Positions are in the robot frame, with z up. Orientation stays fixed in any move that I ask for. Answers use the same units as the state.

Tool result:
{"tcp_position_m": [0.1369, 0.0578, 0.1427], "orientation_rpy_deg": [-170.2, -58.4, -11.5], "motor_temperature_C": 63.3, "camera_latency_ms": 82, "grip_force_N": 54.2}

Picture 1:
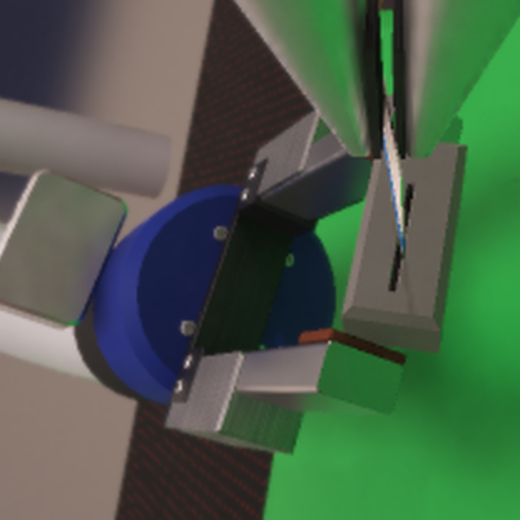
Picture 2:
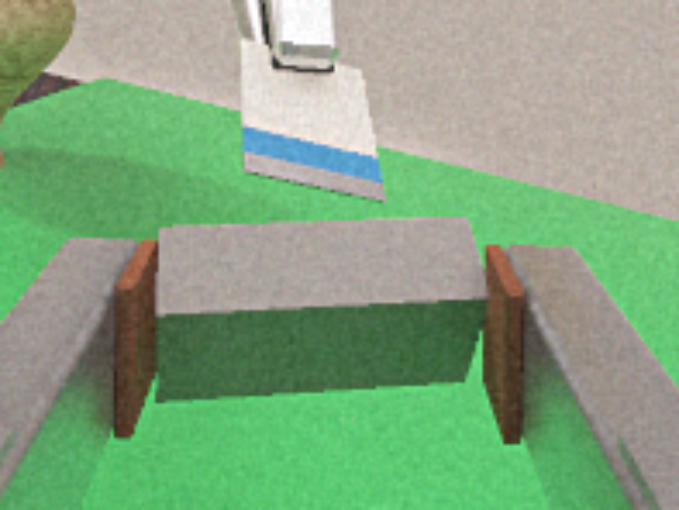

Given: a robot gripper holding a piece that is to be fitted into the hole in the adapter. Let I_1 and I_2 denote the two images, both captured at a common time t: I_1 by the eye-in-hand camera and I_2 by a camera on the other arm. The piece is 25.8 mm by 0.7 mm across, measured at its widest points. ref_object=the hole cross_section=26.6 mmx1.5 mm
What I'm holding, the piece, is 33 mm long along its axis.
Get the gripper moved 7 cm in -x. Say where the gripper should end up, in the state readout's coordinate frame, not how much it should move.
[0.0669, 0.0578, 0.1427]
